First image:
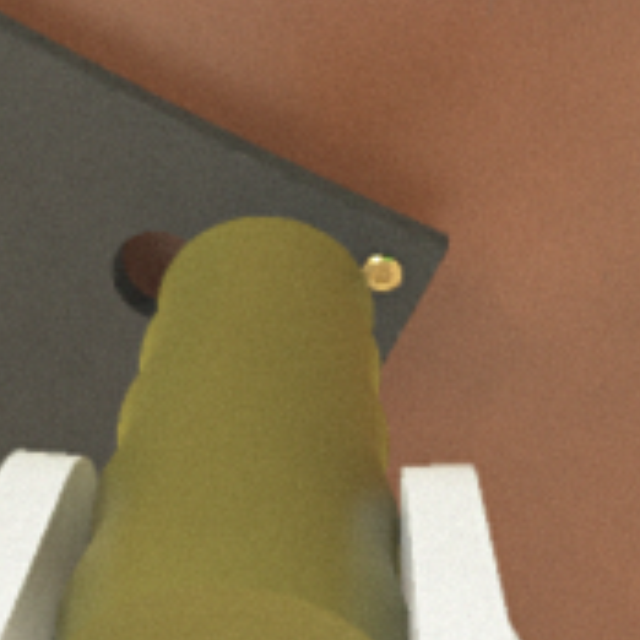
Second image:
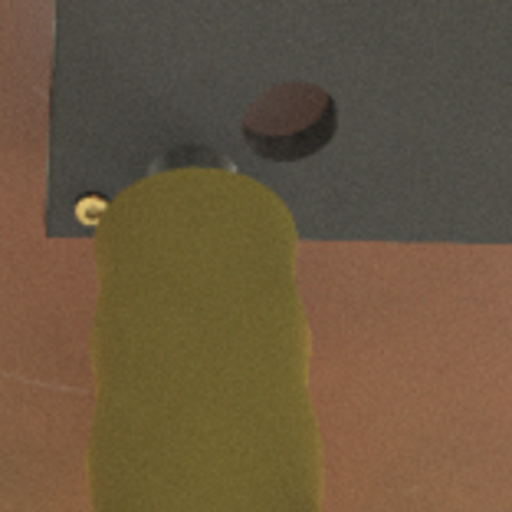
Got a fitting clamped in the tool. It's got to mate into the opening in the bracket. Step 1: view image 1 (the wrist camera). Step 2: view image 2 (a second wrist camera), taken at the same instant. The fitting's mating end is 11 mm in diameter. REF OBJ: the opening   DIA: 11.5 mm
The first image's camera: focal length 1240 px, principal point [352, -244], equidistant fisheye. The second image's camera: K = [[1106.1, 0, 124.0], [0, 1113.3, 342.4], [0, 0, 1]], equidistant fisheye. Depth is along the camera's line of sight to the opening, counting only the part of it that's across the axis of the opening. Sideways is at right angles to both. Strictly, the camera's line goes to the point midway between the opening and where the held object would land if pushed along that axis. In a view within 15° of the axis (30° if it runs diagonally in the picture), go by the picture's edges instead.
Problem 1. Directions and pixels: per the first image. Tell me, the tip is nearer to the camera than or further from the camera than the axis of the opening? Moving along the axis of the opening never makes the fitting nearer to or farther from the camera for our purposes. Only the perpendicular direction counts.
Nearer
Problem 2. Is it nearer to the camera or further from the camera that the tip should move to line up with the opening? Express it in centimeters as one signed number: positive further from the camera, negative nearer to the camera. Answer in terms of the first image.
0.66
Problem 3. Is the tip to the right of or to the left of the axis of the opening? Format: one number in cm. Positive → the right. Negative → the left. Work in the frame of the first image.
1.12
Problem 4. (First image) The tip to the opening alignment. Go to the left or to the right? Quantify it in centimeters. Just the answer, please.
Left, 1.12 cm
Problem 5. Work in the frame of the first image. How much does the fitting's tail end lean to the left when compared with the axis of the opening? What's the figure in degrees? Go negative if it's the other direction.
-5
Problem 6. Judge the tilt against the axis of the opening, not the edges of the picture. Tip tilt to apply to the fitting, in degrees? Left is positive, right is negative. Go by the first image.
-5°
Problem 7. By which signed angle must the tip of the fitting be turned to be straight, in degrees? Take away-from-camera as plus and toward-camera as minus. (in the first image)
-4°
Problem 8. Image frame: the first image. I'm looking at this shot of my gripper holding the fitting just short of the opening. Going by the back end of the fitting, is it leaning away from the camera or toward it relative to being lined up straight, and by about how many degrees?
Toward the camera, 4°
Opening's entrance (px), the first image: [160, 276]
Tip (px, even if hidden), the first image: [268, 279]
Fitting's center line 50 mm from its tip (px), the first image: [246, 512]
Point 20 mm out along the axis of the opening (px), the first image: [116, 349]
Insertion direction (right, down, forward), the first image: [0.07, 0.02, 1.00]
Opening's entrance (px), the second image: [290, 123]
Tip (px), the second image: [191, 178]
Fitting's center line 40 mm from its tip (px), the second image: [205, 471]
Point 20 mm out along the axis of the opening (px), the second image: [327, 237]
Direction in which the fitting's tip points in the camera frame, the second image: [0.01, -0.77, 0.64]
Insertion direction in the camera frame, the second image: [-0.08, -0.73, 0.68]
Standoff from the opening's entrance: 0.21 cm
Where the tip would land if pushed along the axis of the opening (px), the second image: [189, 167]
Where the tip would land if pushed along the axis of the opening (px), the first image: [271, 272]
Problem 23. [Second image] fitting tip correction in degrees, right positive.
-6
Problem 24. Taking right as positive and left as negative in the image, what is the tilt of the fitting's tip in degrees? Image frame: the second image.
6°
